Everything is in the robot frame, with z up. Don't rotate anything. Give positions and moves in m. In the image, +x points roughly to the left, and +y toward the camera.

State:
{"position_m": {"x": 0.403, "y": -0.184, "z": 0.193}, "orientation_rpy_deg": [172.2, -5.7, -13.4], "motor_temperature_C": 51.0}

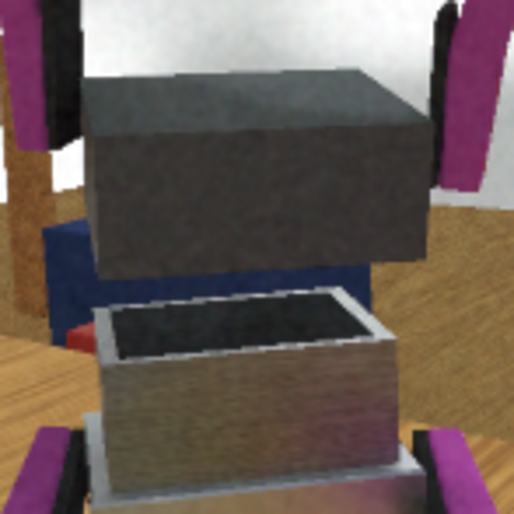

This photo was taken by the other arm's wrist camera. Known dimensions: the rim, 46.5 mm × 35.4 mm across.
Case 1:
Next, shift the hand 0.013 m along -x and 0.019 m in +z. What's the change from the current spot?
{"x": -0.013, "y": 0.000, "z": 0.019}
